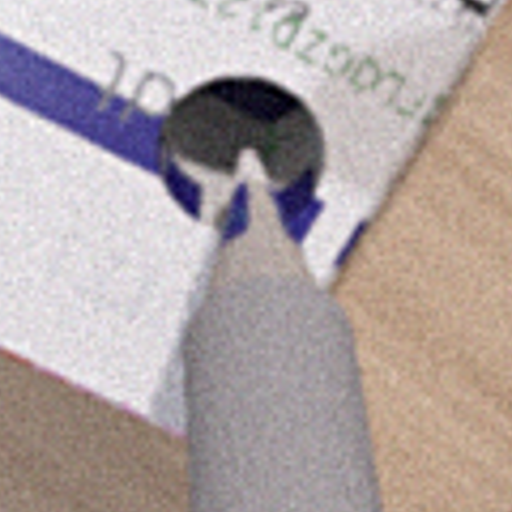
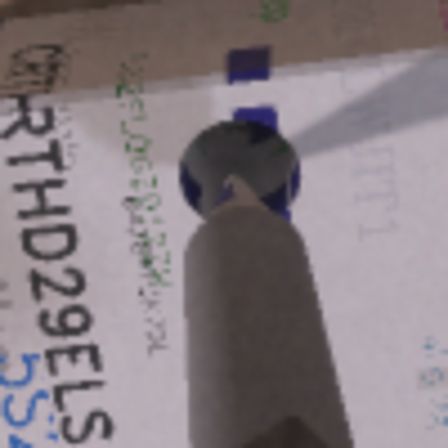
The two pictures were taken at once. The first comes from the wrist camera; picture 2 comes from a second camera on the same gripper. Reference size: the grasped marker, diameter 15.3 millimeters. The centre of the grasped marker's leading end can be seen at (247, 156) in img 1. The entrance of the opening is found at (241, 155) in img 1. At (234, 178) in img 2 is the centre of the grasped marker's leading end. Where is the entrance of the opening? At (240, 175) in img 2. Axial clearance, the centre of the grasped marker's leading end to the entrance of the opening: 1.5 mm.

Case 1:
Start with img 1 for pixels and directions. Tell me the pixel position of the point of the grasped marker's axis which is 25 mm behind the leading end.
(262, 286)
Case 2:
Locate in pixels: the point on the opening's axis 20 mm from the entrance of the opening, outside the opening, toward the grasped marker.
(237, 235)
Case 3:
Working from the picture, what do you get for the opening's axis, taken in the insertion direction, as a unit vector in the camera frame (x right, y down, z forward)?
[-0.04, -0.50, 0.87]
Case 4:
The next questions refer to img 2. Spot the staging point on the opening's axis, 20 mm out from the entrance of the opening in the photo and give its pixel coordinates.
(238, 238)
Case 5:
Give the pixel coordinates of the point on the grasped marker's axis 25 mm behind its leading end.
(242, 237)
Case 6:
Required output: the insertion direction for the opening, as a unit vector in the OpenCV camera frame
[-0.03, -0.39, 0.92]
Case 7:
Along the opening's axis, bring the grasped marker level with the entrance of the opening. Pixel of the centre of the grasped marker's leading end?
(234, 174)
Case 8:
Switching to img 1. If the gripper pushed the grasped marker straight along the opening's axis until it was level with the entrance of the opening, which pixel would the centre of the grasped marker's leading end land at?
(247, 150)
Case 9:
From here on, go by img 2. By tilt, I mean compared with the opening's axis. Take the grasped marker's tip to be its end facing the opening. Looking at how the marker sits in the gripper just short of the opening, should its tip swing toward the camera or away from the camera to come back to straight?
Its tip should swing 7° toward the camera.
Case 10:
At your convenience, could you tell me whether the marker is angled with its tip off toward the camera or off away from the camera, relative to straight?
Away
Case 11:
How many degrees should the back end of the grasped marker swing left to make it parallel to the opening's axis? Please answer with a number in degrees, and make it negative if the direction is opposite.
3
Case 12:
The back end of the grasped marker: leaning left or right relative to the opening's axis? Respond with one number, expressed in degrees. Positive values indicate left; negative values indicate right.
-3
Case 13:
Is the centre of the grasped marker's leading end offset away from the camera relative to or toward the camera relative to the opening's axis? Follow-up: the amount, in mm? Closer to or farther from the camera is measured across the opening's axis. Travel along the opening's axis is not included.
toward, 0.2 mm
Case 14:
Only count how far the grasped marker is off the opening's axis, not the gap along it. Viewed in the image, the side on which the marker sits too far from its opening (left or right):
Left
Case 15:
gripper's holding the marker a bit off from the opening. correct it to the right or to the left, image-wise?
to the right
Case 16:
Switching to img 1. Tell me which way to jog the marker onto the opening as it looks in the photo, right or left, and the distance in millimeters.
Left, 0.7 millimeters
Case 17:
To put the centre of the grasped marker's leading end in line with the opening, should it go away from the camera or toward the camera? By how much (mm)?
away, 0.6 mm
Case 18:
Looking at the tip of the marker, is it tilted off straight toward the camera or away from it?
Toward
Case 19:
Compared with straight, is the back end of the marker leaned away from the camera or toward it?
Away from the camera
